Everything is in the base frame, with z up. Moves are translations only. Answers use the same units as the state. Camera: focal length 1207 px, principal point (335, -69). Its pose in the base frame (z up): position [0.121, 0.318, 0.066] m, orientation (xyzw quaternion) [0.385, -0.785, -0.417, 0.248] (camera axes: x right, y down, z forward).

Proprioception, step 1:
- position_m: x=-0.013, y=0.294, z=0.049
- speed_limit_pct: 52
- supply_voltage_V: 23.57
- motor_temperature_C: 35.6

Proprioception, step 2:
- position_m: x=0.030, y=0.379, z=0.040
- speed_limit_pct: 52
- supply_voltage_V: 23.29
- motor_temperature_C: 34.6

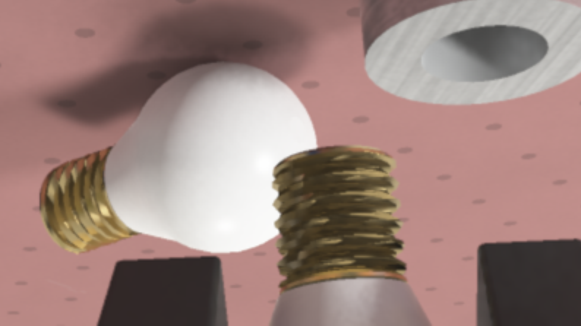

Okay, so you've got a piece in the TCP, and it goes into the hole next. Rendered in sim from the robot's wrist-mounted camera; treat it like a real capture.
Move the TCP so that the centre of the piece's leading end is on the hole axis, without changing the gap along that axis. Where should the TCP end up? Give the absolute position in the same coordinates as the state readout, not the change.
x=0.021, y=0.366, z=0.040
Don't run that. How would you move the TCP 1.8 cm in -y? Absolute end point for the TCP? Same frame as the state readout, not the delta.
x=0.030, y=0.361, z=0.040
